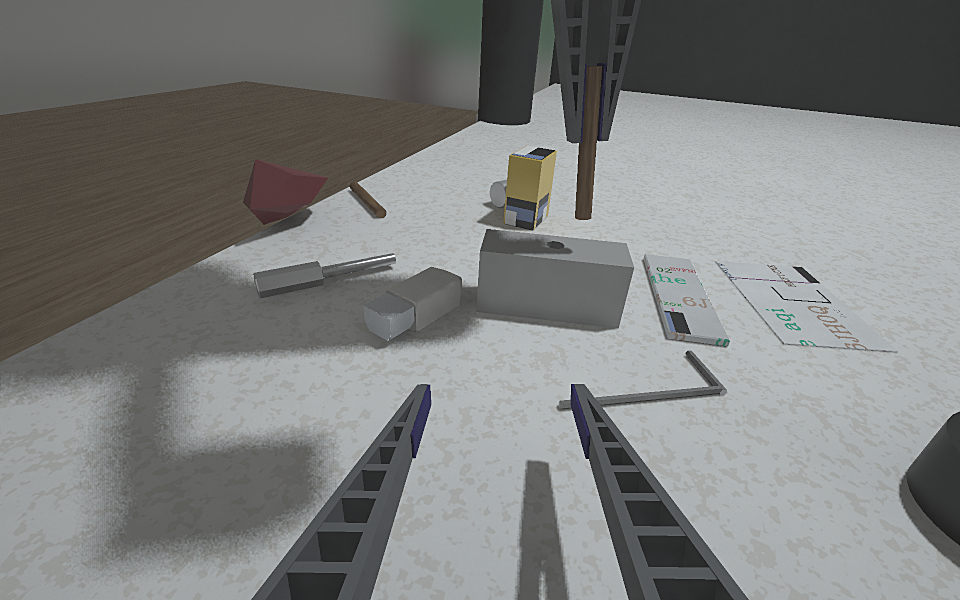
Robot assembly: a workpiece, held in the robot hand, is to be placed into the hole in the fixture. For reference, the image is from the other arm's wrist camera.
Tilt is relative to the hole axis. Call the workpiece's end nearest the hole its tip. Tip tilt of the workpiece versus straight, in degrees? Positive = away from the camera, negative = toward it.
-3°
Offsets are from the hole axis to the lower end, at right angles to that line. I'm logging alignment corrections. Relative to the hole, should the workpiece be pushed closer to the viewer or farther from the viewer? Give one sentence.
It should be pushed farther from the viewer.
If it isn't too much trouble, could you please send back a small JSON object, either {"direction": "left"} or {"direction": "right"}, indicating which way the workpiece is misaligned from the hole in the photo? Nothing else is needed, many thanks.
{"direction": "right"}
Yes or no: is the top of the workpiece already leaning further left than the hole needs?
yes
